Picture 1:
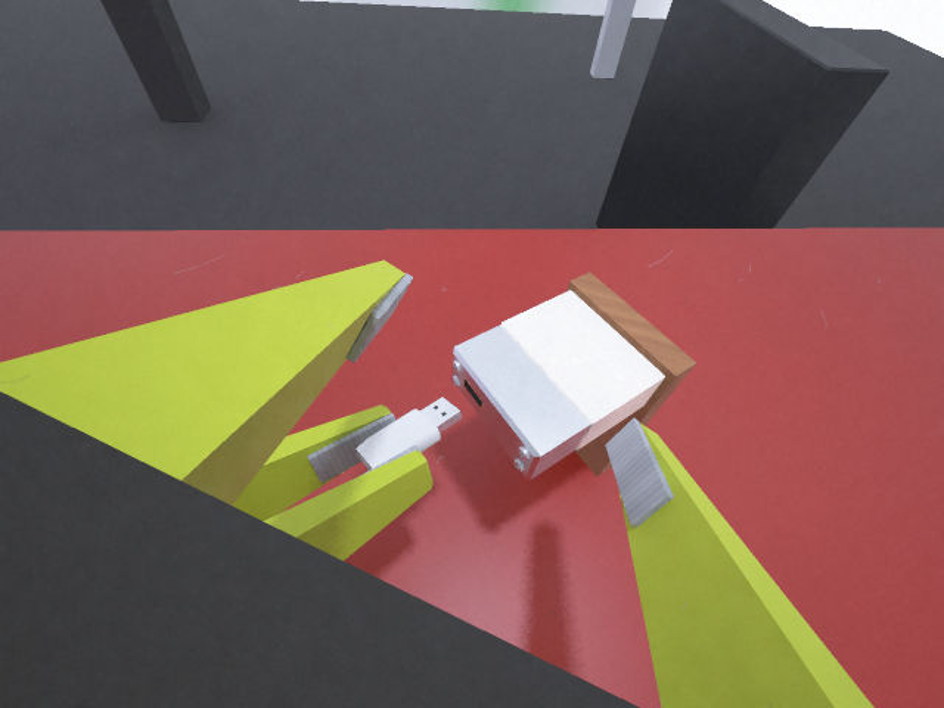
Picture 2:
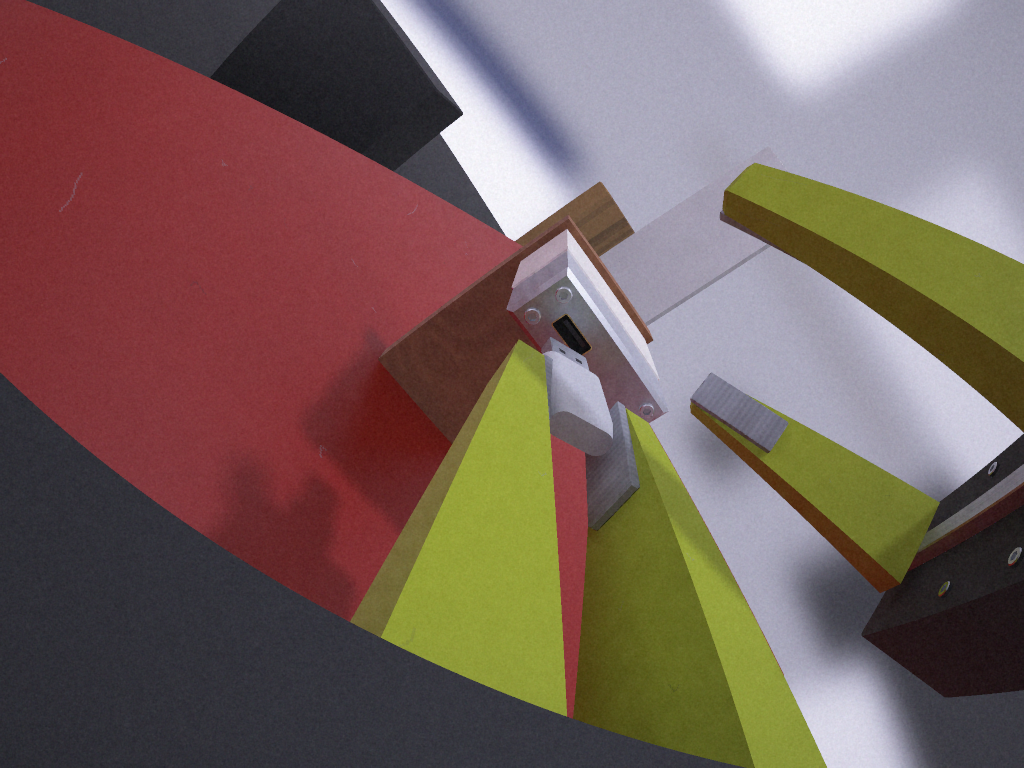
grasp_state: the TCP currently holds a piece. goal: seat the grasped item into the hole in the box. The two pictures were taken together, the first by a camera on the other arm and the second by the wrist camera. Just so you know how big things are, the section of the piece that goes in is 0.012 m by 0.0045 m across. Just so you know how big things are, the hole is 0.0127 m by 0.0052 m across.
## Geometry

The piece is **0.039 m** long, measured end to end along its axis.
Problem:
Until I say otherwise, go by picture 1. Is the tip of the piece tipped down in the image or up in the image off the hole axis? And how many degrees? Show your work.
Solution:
Tip at (452, 407)
30 mm back along its center line: (387, 449)
If it were straight, that would be at (383, 444)
The difference has a component of 6.6 px down in the image
At about 2.74 px/mm, that's 6.6 / 2.74 = 2.4 mm
Its tail end leans asin(2.4 / 30) = 5° that way, so its tip points up in the image
Answer: up, 5°

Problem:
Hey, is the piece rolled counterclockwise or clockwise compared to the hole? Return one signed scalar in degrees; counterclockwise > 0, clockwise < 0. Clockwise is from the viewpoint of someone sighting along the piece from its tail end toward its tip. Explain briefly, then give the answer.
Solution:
Across its tip, its midline runs from (443, 400) to (461, 414)
Matched to the hole, that would run from (443, 397) to (461, 418)
So it's rolled about 20° counterclockwise
Answer: 20

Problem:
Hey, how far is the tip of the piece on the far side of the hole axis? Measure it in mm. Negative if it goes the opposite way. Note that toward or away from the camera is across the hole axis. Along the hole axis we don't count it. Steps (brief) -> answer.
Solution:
Picture 1: tip at (452, 407), hole at (473, 393)
Picture 2: tip at (563, 353), hole at (572, 336)
Let g be the gap along the axis, d the offset away from picture 1's camera, and s the offset downward in picture 1
s ≈ 1.0 mm
In picture 1 it looks 9.8 mm out along the axis: 0.94 g + 0.34 d = 9.8
In picture 2 it looks -2.4 mm across the axis (right is positive): -0.99 d + 0.12 s = -2.4
Solving: g = 9.5 mm, d = 2.5 mm
Answer: 2.5

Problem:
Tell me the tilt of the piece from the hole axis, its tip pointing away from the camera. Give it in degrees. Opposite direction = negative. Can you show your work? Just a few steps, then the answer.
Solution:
If it were straight, the piece would be seen about 73° from end-on
It's seen about 69° from end-on
Its tail end leans 73 - 69 = 4° toward the camera, so its tip points away from the camera
Answer: 4
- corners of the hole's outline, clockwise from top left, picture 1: (464, 378), (482, 401), (481, 408), (464, 385)
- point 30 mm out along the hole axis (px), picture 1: (406, 429)
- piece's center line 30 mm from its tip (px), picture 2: (575, 411)
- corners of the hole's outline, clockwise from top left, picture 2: (551, 324), (566, 314), (591, 348), (577, 357)
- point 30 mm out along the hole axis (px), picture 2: (573, 380)
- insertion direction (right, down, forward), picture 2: [0.09, -0.43, 0.90]
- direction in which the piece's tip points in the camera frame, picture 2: [-0.01, -0.48, 0.87]
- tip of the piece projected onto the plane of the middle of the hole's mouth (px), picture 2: (563, 340)
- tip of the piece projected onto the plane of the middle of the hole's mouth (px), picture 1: (472, 396)
